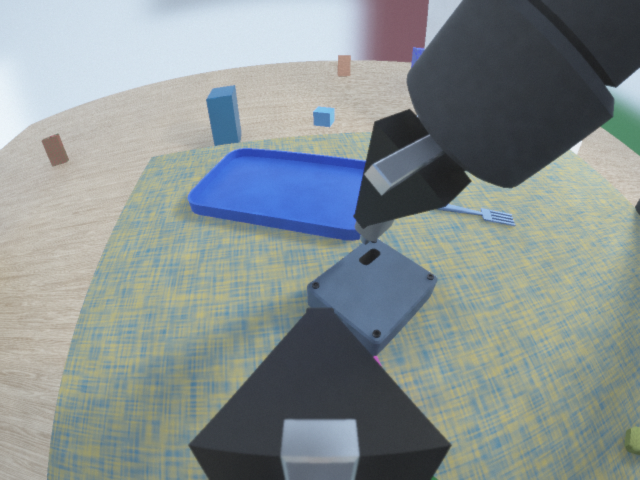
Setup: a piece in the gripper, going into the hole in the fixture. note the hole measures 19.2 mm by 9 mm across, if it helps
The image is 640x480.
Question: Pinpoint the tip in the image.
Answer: [368, 239]
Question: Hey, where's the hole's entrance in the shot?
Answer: [369, 256]
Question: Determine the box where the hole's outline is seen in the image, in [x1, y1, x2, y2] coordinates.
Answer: [358, 248, 380, 265]
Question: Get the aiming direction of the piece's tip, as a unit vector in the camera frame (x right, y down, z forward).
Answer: [-0.07, 0.51, 0.86]
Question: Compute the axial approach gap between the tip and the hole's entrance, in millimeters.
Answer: 15 mm
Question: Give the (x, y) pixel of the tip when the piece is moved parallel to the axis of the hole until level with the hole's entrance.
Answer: [366, 254]
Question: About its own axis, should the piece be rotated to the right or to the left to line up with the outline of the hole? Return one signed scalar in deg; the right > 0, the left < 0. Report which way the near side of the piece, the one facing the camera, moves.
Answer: 0
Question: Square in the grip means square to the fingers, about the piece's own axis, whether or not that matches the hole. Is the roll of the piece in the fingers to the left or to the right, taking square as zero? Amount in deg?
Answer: Right, 1 deg
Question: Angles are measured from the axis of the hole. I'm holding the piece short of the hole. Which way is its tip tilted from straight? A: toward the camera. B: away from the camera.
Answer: B
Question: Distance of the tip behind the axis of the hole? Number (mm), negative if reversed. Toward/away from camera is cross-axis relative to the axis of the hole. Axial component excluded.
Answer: +2
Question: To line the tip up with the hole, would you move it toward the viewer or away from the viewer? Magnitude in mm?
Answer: Toward, 2 mm
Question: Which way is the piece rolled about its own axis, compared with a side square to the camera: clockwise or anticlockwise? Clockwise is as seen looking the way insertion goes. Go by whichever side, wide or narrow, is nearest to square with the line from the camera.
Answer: Clockwise
